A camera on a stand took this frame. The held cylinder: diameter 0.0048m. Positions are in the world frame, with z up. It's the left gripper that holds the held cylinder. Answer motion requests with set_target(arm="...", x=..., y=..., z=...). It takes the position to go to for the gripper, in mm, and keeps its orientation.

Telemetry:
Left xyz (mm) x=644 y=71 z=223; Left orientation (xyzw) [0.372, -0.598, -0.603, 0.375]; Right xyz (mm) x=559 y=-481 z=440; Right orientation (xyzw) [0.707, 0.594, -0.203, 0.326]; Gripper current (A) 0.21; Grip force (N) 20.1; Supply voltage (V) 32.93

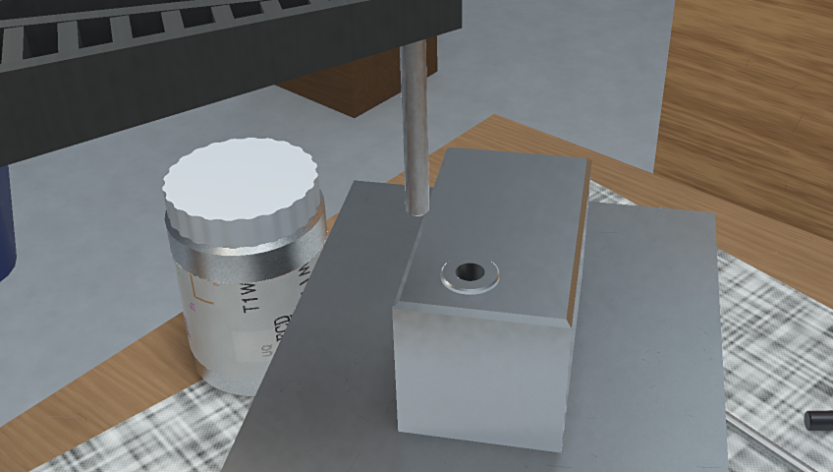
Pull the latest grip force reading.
20.1 N
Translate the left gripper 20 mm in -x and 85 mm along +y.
set_target(arm="left", x=624, y=156, z=223)
